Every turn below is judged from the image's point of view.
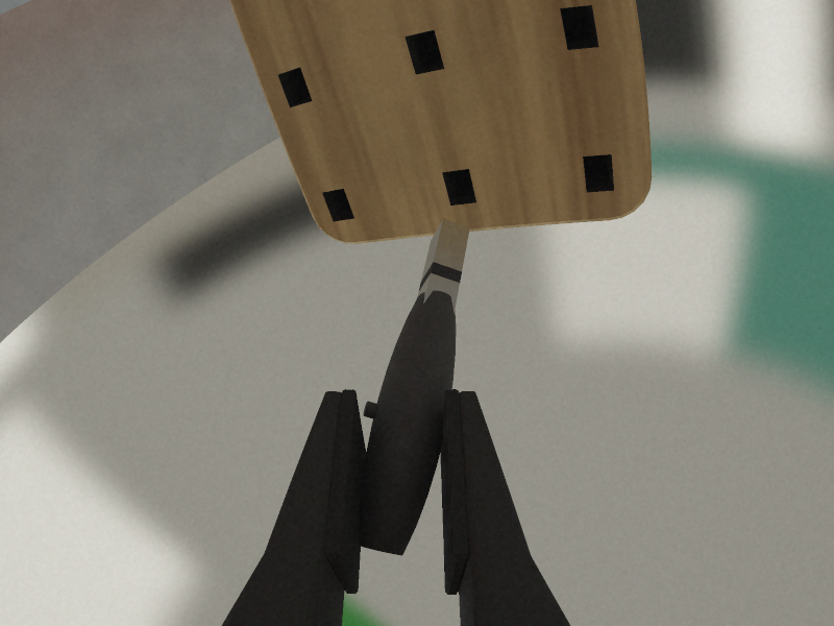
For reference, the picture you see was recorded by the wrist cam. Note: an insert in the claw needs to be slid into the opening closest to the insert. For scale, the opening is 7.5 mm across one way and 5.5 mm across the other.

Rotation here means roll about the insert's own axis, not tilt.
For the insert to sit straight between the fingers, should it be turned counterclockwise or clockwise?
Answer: Counterclockwise

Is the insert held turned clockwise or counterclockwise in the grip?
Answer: Clockwise

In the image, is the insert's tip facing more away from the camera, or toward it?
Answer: Away
